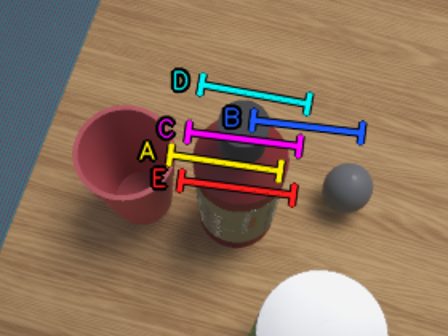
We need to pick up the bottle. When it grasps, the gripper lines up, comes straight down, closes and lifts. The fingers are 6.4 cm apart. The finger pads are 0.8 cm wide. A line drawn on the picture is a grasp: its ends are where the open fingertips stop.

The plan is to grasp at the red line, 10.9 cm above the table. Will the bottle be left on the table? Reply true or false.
true
